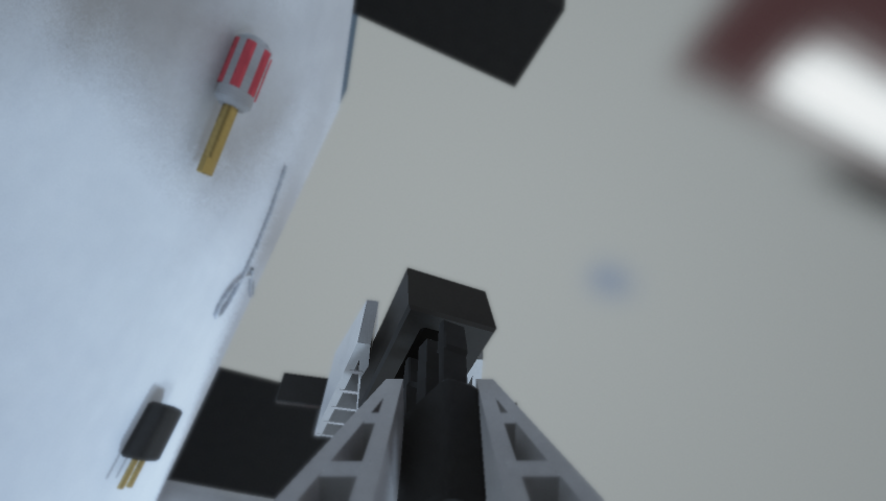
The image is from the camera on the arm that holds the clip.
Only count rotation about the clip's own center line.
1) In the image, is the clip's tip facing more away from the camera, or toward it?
Away
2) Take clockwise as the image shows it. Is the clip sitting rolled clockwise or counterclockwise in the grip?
Clockwise
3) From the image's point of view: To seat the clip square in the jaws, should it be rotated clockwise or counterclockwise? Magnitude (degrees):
Counterclockwise, 30 degrees
